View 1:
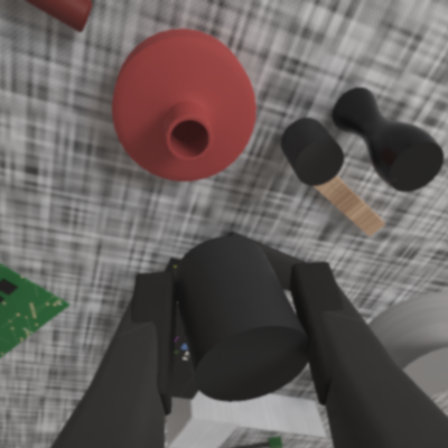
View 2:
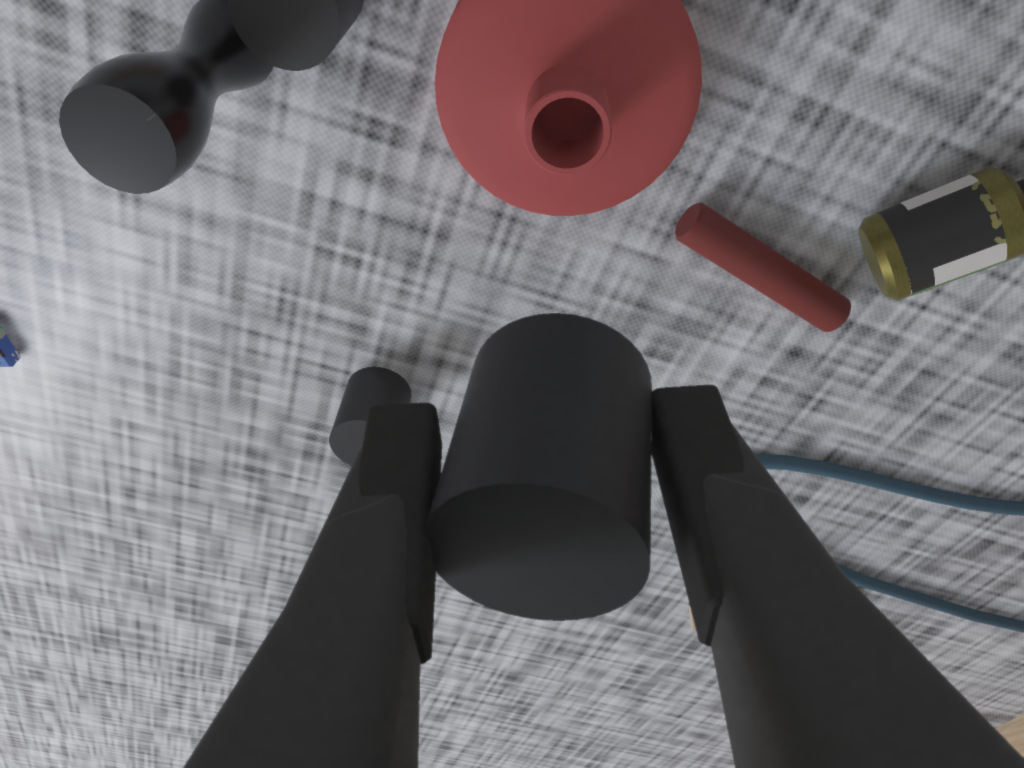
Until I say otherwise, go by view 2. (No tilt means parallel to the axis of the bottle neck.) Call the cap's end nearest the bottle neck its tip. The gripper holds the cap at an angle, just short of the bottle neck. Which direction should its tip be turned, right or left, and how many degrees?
Left, 6 degrees

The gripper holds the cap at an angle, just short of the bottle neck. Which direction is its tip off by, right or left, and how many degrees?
Right, 6 degrees

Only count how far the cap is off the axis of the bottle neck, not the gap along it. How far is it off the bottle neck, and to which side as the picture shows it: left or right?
1.5 mm to the left

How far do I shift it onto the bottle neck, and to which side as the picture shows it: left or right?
1.5 mm to the right
